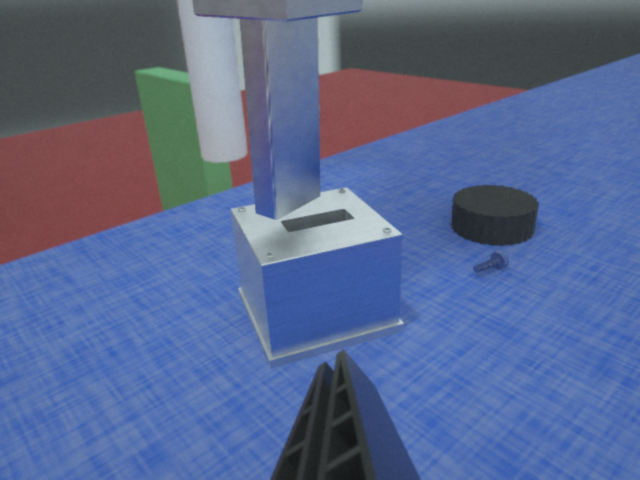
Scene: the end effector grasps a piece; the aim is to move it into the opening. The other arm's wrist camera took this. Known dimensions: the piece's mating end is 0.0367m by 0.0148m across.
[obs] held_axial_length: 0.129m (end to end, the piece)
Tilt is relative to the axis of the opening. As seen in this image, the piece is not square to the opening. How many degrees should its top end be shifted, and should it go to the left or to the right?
2 degrees, to the left

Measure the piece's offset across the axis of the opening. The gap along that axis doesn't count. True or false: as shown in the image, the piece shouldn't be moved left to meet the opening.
True

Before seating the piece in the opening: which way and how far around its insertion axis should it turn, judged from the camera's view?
clockwise 33°
